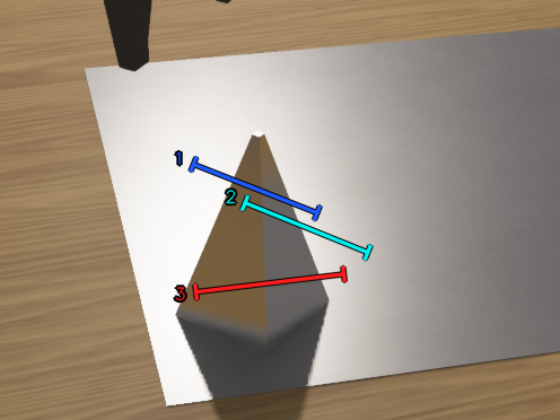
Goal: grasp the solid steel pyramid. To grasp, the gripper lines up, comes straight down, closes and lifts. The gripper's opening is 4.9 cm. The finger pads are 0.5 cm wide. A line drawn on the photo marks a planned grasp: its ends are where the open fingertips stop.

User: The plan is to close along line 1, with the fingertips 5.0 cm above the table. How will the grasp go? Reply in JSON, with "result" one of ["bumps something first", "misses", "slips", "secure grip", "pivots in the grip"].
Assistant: {"result": "secure grip"}
